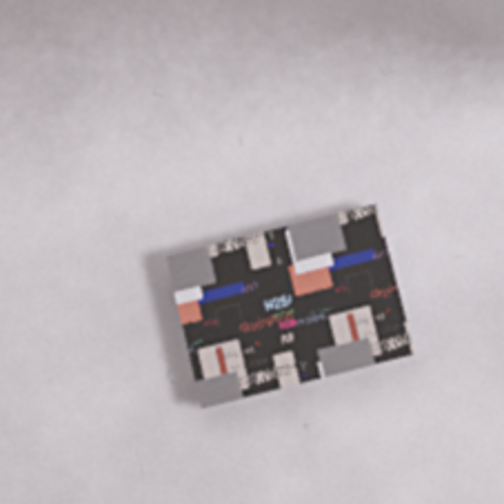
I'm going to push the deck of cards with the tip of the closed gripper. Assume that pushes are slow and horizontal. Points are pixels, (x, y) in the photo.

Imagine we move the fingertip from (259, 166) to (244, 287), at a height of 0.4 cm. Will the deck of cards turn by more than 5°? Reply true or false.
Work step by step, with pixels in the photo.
In the photo, it goes mostly down.
The center of mass is at (291, 305).
The push's line passes left of the center of mass.
Pushing down, left of the center of mass, turns it counterclockwise.
Answer: true
